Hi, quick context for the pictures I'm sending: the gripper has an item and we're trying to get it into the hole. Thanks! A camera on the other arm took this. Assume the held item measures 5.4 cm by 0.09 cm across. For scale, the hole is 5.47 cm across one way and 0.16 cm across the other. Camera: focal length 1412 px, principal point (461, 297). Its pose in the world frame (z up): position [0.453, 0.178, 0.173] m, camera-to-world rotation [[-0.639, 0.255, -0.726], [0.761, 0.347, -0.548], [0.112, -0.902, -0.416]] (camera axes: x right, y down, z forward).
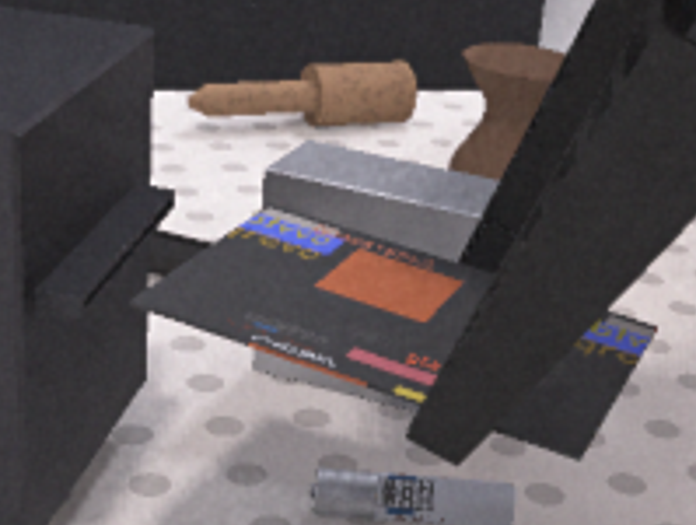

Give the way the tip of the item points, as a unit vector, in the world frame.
[0.33, -0.94, 0.06]
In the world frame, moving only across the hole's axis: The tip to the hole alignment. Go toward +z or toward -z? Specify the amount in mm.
-z, 2 mm
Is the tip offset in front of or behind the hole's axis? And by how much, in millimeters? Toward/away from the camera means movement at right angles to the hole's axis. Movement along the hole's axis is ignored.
Unclear from this view: somewhere between 4 mm in front and 7 mm behind. A closer look or another angle would help.
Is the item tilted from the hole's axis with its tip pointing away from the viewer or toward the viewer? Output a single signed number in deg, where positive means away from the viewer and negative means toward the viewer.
11.6
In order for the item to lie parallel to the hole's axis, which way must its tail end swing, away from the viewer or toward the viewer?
away
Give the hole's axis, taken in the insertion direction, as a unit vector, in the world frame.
[0.56, -0.83, 0.00]
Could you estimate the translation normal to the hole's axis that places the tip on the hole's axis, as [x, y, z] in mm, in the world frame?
[0.0, 0.0, -2.0]
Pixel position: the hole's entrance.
(132, 248)
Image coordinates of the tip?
(204, 250)
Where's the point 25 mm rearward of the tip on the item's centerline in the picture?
(319, 287)
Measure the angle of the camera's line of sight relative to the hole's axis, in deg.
73.7°
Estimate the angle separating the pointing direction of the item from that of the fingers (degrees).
70.1°
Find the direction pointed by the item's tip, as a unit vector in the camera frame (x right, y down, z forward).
[-0.92, -0.30, 0.25]
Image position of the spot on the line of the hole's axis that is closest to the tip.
(204, 259)
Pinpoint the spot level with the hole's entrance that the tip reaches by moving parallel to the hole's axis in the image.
(132, 239)
